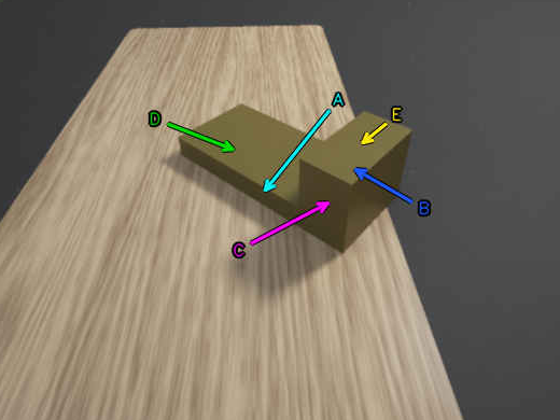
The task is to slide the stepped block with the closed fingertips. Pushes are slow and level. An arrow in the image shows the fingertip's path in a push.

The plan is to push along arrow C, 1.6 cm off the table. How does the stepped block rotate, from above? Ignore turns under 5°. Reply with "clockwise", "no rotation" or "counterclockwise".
counterclockwise
